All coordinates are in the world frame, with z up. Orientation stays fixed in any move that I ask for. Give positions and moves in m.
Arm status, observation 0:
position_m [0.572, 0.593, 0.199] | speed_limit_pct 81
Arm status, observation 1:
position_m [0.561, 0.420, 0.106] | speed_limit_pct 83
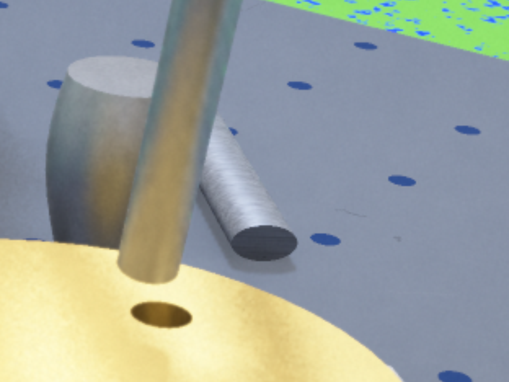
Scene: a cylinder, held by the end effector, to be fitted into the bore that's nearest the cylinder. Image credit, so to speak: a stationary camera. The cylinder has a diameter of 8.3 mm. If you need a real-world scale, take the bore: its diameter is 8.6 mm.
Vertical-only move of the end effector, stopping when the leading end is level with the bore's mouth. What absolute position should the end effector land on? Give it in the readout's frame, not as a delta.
[0.561, 0.420, 0.097]
